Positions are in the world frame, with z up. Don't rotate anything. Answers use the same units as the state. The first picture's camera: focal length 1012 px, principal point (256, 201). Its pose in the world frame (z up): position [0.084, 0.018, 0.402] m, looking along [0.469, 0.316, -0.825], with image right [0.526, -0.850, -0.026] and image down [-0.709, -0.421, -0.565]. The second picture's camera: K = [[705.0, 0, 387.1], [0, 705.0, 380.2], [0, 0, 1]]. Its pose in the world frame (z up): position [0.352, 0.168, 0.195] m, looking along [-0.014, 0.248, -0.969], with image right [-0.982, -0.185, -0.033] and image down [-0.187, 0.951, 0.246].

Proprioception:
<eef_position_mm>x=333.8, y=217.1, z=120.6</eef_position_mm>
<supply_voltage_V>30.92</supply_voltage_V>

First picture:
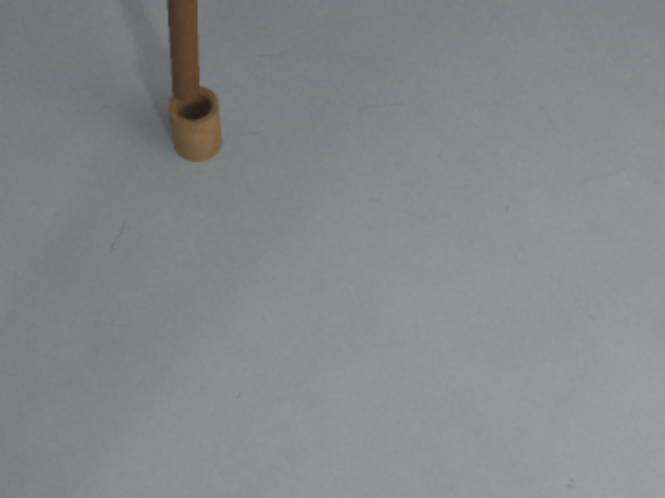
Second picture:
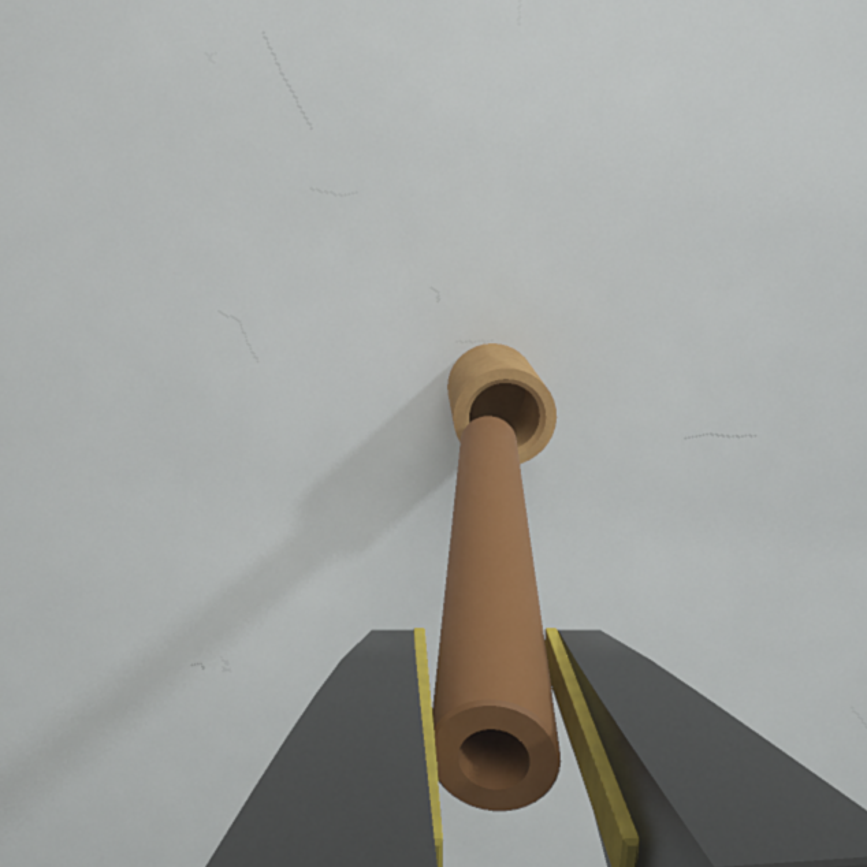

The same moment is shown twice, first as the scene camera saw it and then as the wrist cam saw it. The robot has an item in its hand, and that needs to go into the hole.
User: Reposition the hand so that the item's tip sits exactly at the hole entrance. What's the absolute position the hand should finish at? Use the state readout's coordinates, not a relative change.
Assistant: x=330.9, y=211.4, z=117.6
